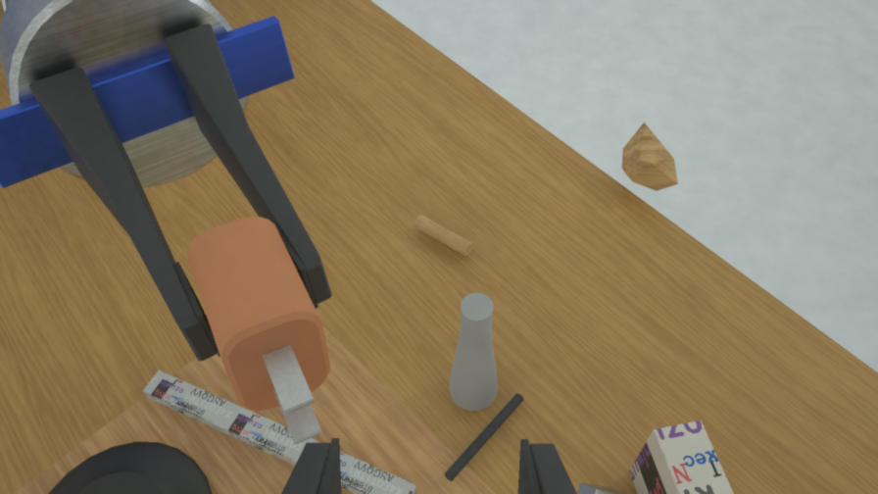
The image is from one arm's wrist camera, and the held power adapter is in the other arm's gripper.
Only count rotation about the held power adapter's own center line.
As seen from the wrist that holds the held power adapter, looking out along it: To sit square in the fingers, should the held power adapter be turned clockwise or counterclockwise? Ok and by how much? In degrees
4° clockwise
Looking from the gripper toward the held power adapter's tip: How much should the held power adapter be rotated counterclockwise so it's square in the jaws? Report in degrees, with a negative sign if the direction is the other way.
-4
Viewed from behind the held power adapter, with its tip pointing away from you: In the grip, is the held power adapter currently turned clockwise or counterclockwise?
Counterclockwise
